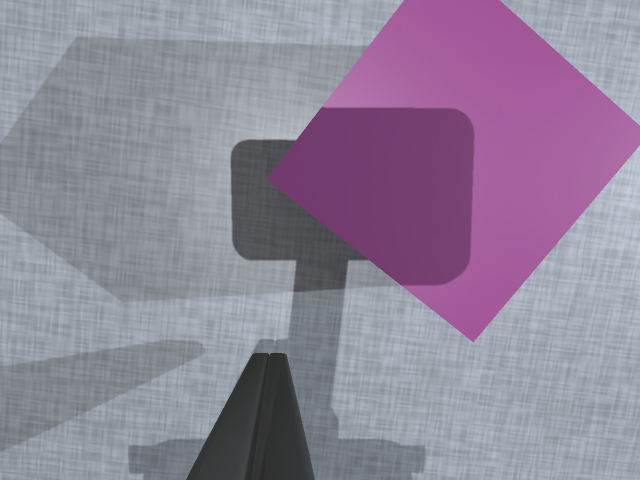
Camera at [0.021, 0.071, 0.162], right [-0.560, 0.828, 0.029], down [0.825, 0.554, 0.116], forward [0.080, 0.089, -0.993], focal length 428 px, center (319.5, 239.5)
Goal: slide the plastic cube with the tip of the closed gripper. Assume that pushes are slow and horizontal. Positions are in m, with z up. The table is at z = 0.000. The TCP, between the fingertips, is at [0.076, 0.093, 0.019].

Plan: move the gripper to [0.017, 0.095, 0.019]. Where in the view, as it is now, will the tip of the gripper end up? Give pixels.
[373, 219]

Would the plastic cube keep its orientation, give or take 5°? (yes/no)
yes
